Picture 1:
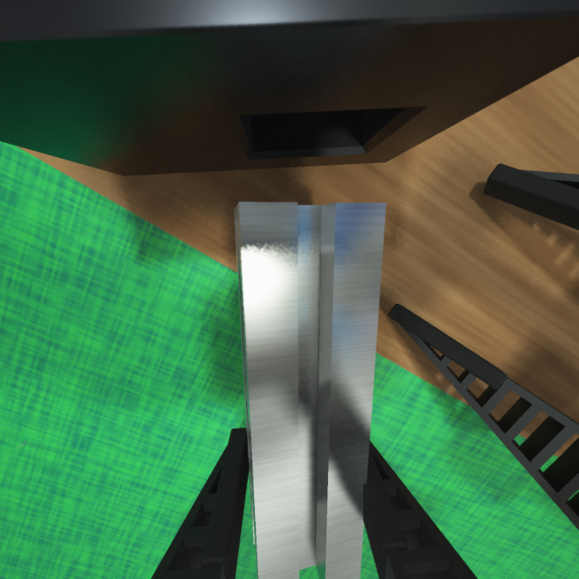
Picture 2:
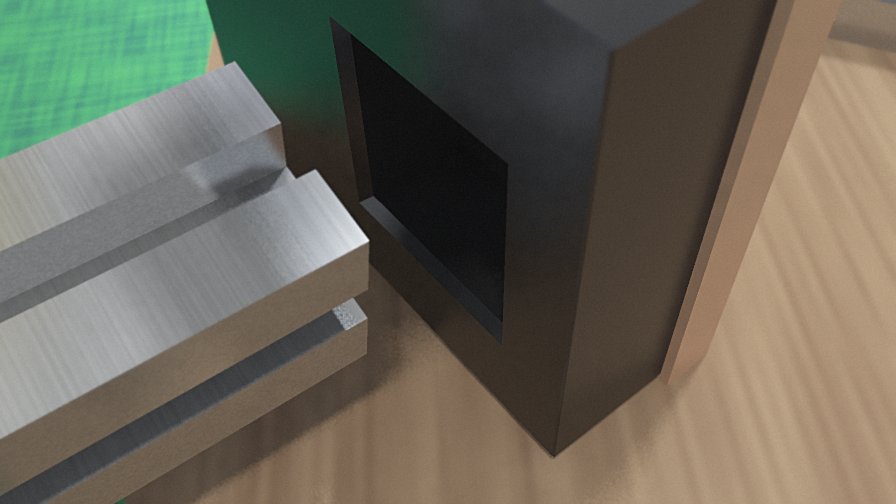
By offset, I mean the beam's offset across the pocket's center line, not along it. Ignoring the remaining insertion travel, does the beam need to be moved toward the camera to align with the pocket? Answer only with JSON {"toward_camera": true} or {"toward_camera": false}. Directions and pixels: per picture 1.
{"toward_camera": false}

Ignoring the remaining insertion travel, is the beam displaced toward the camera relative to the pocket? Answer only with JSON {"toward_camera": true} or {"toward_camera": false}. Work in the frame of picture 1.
{"toward_camera": true}

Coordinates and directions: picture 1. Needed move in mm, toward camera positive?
-1 mm

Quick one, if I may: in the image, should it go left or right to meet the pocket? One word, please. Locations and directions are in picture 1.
right

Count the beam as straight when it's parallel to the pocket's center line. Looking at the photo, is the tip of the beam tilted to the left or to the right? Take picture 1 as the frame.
To the right.

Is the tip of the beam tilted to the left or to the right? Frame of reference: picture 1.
The tip is tilted to the right.

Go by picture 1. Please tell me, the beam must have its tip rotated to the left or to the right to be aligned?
To the left.
